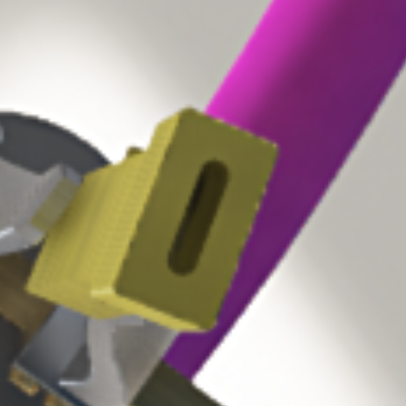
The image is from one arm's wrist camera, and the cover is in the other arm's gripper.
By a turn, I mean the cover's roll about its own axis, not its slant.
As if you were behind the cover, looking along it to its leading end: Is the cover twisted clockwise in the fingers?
yes
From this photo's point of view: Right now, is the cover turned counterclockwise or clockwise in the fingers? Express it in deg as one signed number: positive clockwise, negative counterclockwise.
-14
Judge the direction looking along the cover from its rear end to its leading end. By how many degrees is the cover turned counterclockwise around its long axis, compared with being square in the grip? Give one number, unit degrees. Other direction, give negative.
-14
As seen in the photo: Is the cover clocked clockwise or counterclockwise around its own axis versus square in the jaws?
counterclockwise
